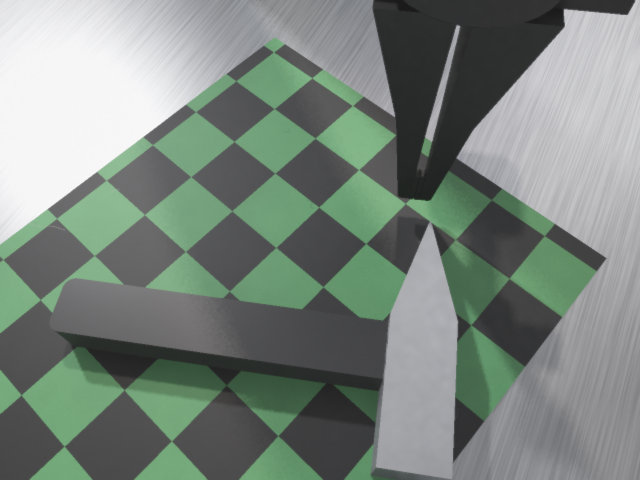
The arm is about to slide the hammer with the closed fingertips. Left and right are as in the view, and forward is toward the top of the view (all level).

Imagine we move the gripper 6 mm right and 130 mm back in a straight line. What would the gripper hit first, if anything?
The hammer
